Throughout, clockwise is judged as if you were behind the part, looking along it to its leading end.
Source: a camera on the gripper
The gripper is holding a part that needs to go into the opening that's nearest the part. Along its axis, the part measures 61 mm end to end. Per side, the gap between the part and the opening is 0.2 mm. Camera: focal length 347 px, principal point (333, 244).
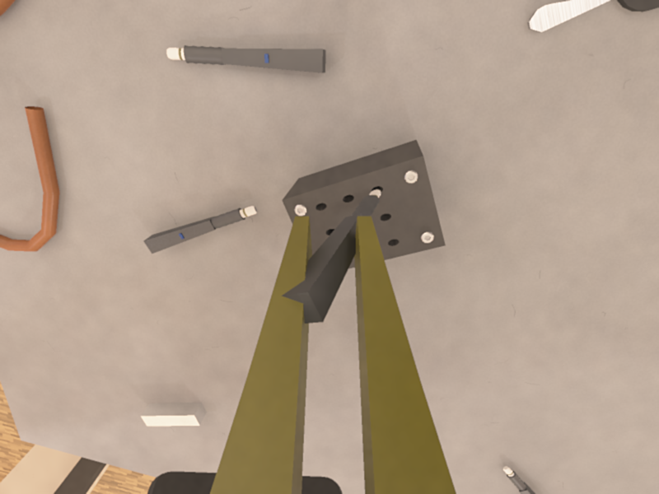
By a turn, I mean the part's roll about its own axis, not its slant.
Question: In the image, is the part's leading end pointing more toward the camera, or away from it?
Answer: Away
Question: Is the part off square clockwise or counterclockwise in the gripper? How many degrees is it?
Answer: Counterclockwise, 24°
